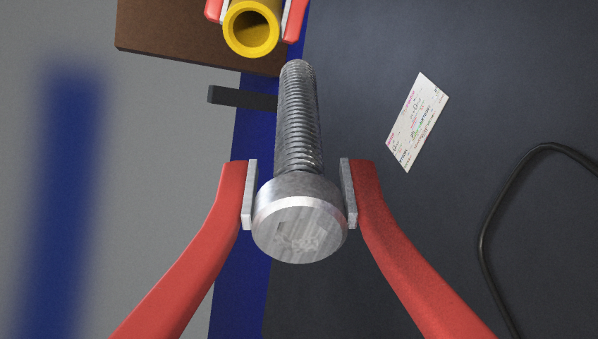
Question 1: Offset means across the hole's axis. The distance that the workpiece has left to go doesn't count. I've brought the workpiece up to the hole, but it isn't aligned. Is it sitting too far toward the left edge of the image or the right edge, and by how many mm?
The right edge, 23.0 mm
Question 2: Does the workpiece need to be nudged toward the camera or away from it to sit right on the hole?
Toward it
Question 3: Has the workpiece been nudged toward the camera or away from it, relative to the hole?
Away from it
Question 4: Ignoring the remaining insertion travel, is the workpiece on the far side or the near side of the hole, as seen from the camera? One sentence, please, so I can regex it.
It is on the far side.
